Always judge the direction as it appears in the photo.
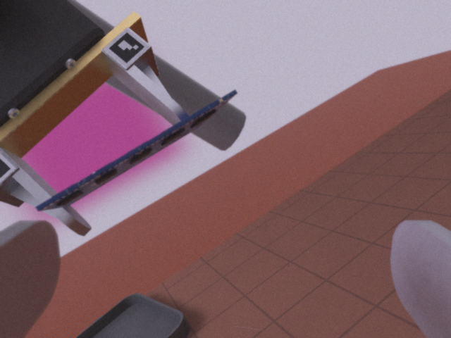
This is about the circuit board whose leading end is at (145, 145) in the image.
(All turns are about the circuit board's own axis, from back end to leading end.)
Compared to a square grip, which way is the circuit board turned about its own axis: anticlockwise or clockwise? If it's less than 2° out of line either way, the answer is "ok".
clockwise
